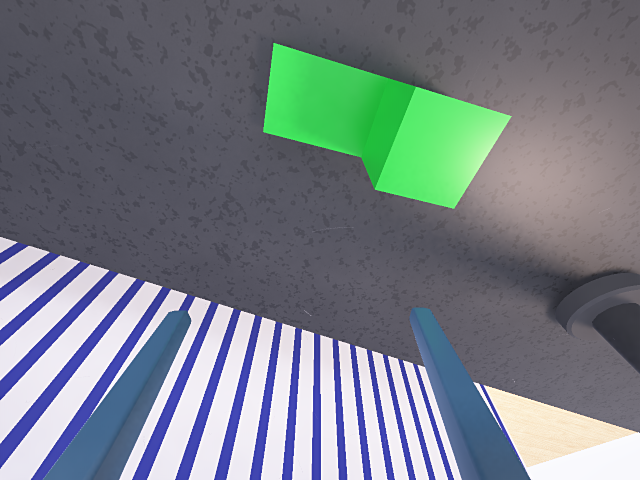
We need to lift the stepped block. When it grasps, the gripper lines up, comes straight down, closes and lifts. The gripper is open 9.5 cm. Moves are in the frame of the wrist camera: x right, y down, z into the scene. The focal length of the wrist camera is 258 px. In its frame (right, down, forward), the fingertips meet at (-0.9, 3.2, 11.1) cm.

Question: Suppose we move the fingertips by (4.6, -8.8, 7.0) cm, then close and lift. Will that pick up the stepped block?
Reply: Yes
